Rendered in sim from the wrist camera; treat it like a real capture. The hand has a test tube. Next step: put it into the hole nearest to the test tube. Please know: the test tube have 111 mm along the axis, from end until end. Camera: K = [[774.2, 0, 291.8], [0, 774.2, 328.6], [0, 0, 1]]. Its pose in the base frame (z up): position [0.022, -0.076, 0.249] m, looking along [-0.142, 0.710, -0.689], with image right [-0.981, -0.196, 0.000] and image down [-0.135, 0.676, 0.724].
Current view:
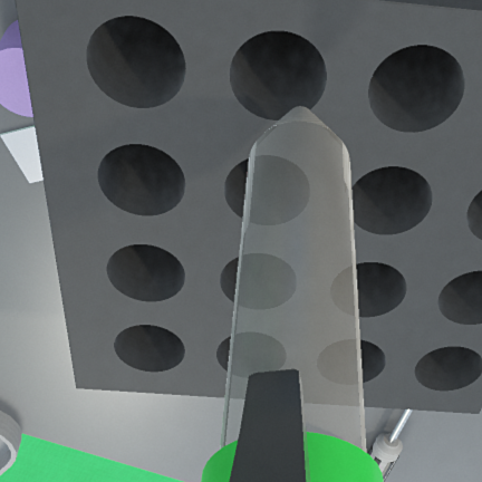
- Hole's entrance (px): x=278, y=77
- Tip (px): x=300, y=116
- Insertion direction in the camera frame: [0.00, -0.72, 0.69]
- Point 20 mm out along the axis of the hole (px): x=277, y=121
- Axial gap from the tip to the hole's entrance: 9 mm
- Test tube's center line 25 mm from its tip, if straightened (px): x=301, y=177
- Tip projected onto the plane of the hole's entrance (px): x=300, y=96
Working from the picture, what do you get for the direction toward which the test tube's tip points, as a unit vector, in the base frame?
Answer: [-0.02, -0.01, -1.00]
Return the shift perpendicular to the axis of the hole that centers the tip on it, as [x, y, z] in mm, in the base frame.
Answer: [6.3, -4.0, 0.0]
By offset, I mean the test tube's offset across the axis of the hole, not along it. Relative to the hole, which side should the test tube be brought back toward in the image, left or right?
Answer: Left
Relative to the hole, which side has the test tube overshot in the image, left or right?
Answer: Right
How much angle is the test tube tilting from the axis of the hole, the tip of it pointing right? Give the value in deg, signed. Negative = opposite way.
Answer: +1.1
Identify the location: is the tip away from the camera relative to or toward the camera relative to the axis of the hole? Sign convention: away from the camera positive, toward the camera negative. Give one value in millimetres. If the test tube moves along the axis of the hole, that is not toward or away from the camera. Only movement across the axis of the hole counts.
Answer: +5
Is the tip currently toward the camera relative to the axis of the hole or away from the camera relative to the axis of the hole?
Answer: Away
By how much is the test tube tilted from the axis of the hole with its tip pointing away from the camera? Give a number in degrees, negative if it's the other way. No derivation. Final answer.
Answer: -0.2
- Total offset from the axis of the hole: 7 mm
